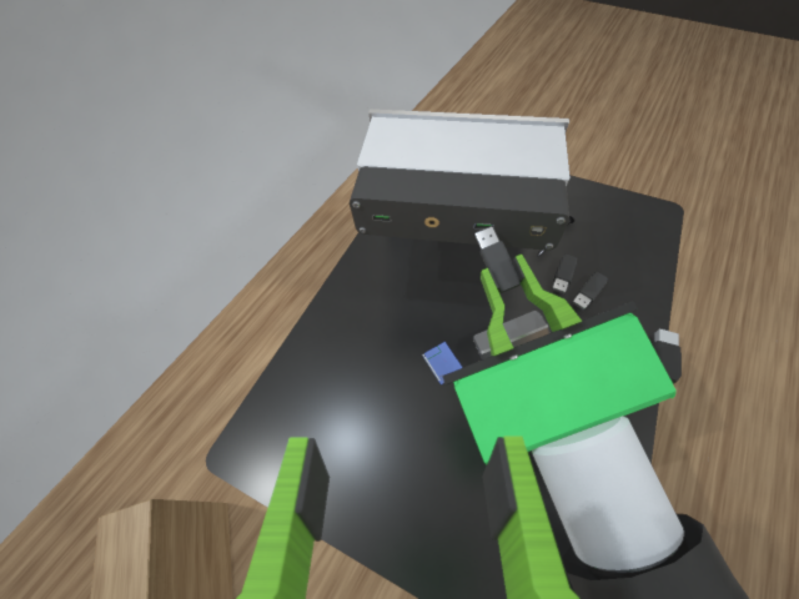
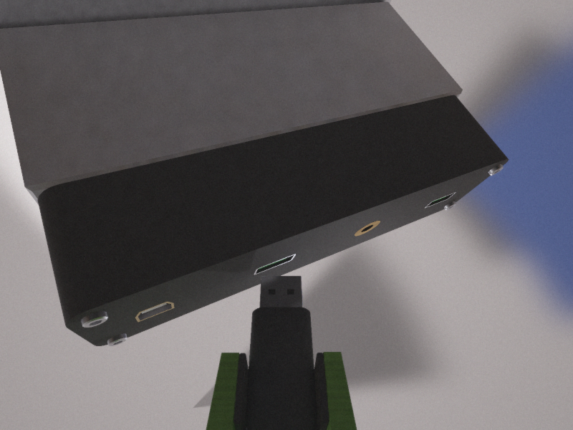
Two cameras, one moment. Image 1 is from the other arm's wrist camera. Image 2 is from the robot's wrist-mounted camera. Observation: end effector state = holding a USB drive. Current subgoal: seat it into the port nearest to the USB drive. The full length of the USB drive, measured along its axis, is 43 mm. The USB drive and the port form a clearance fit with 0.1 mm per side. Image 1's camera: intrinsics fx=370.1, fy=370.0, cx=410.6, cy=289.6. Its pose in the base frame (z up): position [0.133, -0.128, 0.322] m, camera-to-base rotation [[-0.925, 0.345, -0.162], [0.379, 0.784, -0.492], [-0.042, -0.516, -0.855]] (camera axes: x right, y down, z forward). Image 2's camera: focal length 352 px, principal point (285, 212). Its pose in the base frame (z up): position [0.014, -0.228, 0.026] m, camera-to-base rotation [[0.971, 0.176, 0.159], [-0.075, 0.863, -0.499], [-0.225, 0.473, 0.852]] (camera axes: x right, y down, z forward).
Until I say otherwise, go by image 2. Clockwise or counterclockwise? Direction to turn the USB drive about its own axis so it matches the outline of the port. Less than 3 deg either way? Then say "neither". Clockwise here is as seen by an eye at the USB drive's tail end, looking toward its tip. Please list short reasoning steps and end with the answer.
Across its tip, its midline runs from (261, 279) to (301, 279)
Matched to the port, that would run from (261, 278) to (300, 281)
So it's rolled about 9° counterclockwise
=> clockwise

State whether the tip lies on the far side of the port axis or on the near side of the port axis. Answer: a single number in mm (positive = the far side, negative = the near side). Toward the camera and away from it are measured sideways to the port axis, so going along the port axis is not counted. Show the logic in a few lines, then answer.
Image 2: tip at (281, 279), port at (275, 264)
Image 1: tip at (483, 231), port at (483, 226)
Let g be the gap along the axis, d the offset away from image 2's camera, and s the offset to the right in image 2
s ≈ -0.3 mm
In image 2 it looks 5.0 mm out along the axis: 0.97 g + 0.24 d = 5.0
In image 1 it looks 2.9 mm out along the axis: 0.75 g - 0.64 d + 0.16 s = 2.9
Solving: g = 4.9 mm, d = 1.1 mm
=> 1.1

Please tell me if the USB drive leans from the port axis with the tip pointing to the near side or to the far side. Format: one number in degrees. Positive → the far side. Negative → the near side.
27

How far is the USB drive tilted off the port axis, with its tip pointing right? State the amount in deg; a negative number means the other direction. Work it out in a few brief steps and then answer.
Tip at (281, 279)
30 mm back along its center line: (281, 384)
If it were straight, that would be at (328, 379)
The difference has a component of 41.7 px left
At about 3.96 px/mm, that's 41.7 / 3.96 = 10.5 mm
Its tail end leans asin(10.5 / 30) = 20° that way, so its tip points right
=> 20
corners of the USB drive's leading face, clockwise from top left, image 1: (475, 233), (492, 226), (491, 228), (475, 235)
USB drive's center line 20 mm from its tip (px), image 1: (495, 257)
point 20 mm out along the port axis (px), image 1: (482, 249)
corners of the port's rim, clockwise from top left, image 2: (257, 268), (294, 254), (290, 260), (255, 273)
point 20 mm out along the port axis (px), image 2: (304, 326)
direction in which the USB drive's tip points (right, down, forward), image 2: [-0.01, -0.69, 0.72]
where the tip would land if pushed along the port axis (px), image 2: (274, 265)
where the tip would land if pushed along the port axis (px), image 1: (483, 225)

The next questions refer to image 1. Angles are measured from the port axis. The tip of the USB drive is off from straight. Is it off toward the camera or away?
toward
